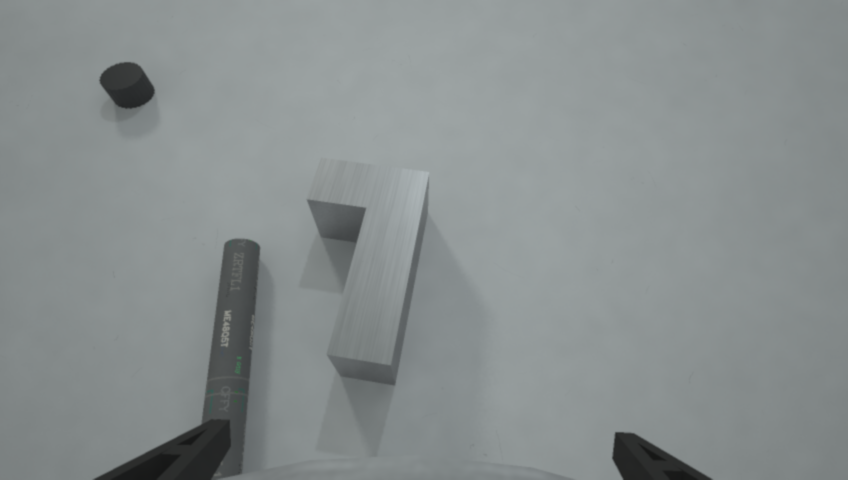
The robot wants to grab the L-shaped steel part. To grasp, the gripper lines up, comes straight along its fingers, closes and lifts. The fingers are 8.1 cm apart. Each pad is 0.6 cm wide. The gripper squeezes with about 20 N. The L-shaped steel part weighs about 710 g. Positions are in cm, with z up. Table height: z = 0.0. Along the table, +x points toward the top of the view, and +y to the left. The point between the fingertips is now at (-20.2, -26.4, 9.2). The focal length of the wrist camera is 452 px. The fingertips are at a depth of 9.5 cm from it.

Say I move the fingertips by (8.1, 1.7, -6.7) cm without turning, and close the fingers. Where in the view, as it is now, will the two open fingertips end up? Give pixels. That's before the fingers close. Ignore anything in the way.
(288, 250) and (476, 255)

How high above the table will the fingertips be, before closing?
2.5 cm

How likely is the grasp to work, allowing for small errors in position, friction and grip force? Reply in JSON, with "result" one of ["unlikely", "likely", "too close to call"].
{"result": "likely"}

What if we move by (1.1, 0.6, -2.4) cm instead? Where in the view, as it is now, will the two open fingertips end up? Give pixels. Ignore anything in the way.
(248, 399) and (547, 408)

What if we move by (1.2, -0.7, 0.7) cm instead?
(263, 365) and (646, 377)

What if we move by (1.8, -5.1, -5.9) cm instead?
(451, 398) and (686, 406)

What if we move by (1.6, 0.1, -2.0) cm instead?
(266, 377) and (568, 386)

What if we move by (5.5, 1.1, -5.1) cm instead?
(283, 289) and (502, 296)

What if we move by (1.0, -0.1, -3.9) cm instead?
(289, 414) and (561, 423)
